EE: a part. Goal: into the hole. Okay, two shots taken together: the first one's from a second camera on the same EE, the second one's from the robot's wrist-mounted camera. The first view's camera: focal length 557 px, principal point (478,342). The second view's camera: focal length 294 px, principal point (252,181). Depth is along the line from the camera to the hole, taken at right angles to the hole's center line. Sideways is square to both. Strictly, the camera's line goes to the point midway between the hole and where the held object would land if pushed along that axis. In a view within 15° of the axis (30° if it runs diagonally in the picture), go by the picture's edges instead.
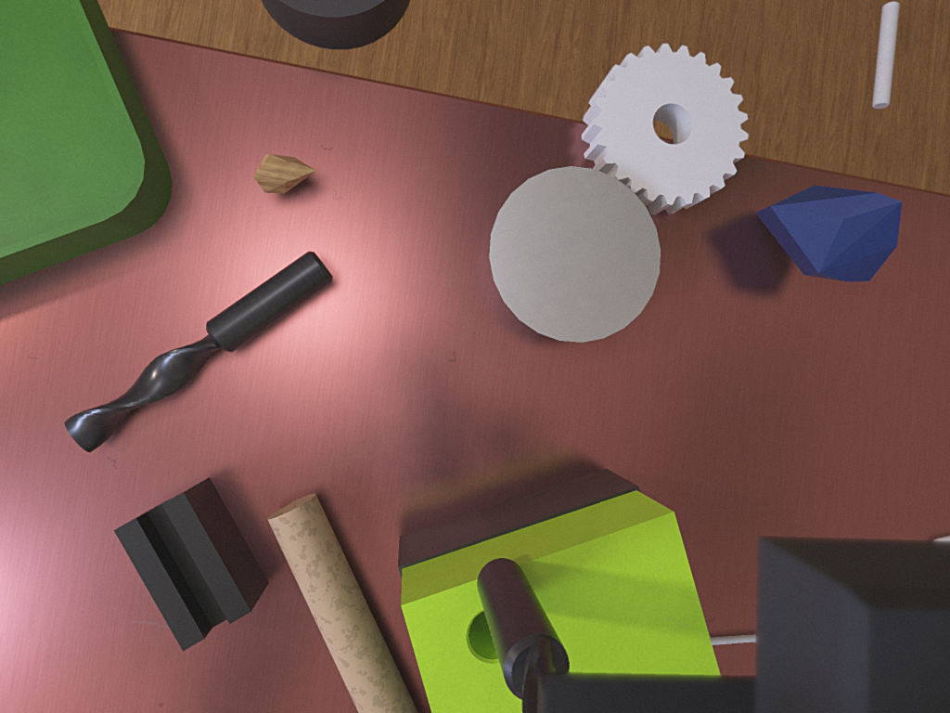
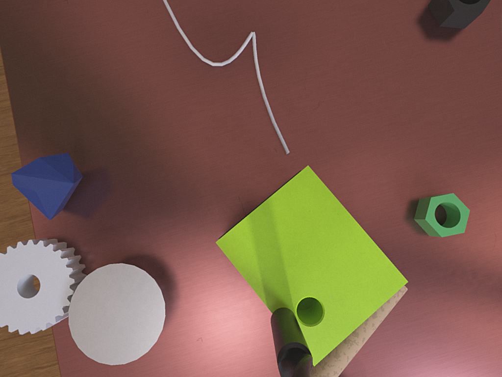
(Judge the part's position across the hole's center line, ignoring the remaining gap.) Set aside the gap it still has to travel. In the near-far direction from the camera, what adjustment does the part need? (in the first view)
Move it farther from the camera.
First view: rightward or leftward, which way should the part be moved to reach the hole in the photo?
leftward
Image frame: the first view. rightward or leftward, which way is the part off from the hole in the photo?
rightward
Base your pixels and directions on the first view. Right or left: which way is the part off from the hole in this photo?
It's off to the right.
